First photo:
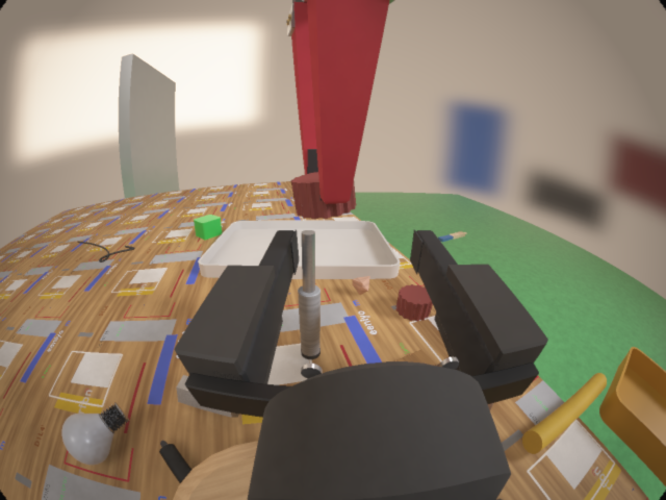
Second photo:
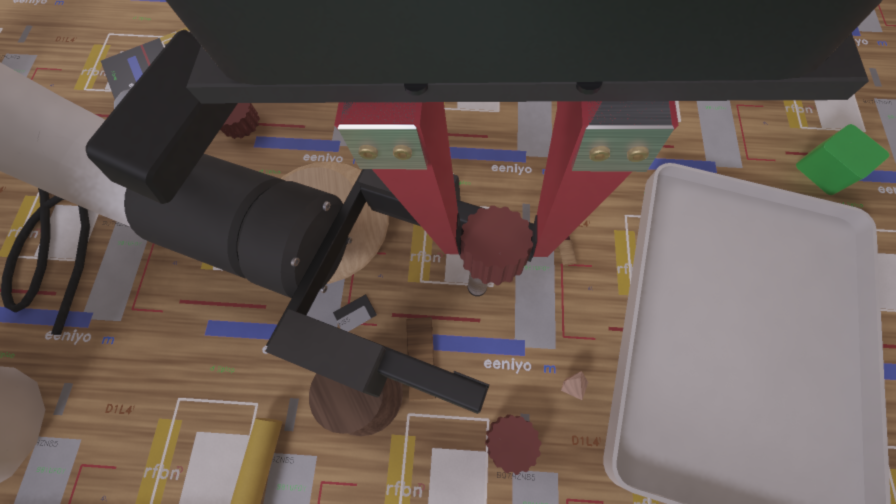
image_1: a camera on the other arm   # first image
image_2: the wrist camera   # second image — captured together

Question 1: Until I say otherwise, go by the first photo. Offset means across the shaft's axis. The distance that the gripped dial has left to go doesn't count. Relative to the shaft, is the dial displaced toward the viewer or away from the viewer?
Away from the viewer
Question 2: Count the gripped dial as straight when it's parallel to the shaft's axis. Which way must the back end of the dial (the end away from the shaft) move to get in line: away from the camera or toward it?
Away from the camera
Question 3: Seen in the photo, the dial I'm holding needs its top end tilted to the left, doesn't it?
No
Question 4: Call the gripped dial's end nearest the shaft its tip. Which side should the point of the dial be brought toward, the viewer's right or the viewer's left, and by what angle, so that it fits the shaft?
The viewer's left, 8.4°
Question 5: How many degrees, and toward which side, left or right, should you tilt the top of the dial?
8.4 degrees, right
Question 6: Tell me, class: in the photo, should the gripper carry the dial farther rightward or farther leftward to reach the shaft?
It should carry it farther leftward.
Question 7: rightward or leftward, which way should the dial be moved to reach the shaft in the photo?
leftward
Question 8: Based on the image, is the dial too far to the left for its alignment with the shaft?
No
